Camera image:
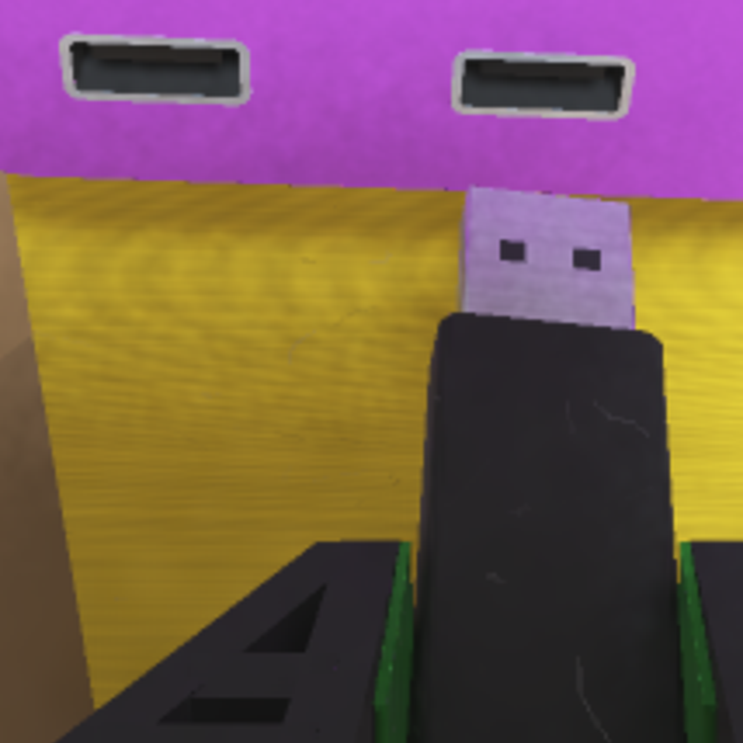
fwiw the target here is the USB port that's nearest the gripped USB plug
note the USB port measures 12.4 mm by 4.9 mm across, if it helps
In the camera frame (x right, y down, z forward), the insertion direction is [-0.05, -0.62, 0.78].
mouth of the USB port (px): [542, 85]
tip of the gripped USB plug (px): [544, 211]
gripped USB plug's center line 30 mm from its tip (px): [544, 603]
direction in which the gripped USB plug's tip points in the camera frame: [0.00, -0.70, 0.72]
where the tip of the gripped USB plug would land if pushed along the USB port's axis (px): [539, 126]
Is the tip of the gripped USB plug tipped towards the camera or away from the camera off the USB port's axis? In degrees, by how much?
towards, 5°
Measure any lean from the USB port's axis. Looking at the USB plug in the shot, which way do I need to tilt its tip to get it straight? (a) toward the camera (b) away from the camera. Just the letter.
b
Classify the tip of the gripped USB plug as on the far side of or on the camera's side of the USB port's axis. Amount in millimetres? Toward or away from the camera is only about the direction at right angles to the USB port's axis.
far side, 4.2 mm
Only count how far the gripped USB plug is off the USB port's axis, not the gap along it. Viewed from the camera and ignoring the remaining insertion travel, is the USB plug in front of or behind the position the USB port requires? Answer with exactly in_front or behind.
behind
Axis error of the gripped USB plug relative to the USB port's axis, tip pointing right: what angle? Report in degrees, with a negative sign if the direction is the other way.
+3
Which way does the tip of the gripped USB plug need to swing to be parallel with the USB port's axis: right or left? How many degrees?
left, 3°
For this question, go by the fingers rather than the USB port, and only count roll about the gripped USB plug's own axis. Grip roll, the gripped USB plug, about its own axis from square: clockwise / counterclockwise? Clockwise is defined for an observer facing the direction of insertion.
clockwise
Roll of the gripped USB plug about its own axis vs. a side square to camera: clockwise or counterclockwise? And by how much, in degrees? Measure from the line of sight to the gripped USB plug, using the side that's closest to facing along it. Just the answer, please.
clockwise, 10°
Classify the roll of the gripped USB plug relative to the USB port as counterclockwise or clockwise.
clockwise
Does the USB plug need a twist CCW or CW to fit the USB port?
It needs a 5° twist CCW.
